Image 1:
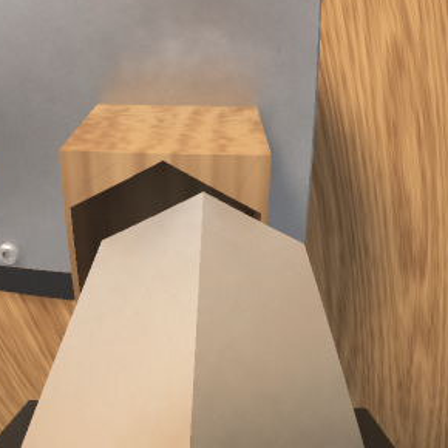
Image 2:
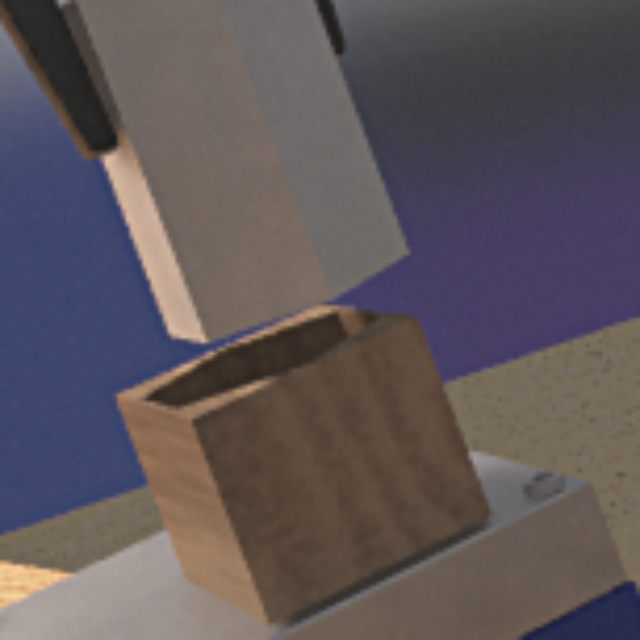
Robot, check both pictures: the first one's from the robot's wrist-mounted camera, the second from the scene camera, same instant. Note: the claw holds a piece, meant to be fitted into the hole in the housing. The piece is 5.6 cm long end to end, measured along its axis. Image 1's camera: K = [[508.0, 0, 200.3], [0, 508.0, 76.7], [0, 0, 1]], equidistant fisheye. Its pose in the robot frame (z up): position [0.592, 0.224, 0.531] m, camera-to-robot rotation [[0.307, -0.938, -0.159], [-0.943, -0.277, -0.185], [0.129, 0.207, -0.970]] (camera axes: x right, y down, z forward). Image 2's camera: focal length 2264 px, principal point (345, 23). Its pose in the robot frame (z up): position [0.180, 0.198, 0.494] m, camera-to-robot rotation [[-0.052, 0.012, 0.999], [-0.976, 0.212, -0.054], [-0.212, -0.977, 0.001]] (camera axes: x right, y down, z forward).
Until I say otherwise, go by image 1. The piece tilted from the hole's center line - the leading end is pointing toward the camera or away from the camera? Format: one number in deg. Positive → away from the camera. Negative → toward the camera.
0

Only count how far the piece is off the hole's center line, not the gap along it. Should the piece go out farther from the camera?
No

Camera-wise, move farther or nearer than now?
Nearer

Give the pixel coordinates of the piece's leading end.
(202, 291)

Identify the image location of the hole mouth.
(165, 258)

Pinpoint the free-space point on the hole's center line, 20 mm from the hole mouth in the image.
(154, 322)

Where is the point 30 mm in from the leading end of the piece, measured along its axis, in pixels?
(197, 414)

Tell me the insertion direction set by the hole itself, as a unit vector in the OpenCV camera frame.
[0.03, -0.21, 0.98]

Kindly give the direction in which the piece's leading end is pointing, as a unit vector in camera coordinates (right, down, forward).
[0.03, -0.21, 0.98]

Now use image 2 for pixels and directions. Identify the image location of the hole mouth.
(260, 357)

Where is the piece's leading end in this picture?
(288, 294)

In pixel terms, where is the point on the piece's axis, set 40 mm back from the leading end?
(199, 60)

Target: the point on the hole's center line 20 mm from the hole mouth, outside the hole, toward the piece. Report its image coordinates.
(216, 241)

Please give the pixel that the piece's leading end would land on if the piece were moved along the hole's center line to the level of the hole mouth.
(305, 339)

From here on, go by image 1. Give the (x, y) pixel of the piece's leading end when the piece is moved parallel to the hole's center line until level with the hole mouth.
(203, 268)

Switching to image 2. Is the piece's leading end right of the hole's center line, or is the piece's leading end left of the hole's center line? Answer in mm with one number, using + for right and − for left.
7.8

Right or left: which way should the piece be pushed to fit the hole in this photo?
It should be pushed to the left.
